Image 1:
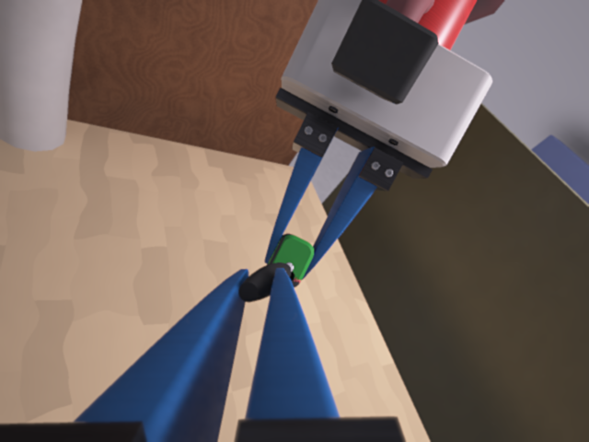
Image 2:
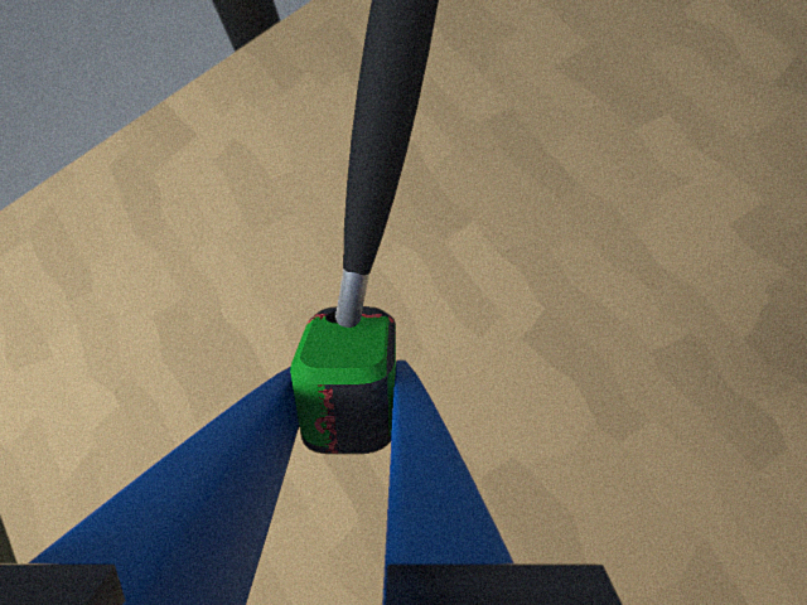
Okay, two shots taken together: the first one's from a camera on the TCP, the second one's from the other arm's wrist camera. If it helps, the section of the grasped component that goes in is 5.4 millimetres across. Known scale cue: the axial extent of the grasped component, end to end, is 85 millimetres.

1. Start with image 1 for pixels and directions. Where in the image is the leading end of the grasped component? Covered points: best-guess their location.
[288, 267]

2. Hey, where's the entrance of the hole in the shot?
[289, 276]

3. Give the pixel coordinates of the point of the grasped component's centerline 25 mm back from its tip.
[281, 271]

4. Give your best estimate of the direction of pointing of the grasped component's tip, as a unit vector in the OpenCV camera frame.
[0.11, 0.07, 0.99]

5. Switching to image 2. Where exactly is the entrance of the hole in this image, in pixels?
[339, 316]

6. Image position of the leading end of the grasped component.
[347, 322]

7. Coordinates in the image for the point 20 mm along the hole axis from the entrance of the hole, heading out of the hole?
[332, 231]

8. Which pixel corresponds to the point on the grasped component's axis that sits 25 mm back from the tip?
[367, 210]

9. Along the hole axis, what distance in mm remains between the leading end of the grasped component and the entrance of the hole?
1.0 mm

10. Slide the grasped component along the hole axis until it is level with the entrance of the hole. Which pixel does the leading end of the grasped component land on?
[347, 326]

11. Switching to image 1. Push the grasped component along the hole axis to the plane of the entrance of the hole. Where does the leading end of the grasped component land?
[288, 267]

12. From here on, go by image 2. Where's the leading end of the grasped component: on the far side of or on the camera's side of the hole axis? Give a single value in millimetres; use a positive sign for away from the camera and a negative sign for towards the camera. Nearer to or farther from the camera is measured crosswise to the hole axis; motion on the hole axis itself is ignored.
-4.6

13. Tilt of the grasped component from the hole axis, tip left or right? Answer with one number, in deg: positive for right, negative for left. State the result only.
-12

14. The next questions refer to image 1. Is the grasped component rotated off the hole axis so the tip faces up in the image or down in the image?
down

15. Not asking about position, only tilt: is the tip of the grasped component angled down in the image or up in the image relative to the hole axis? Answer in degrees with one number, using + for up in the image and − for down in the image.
-4
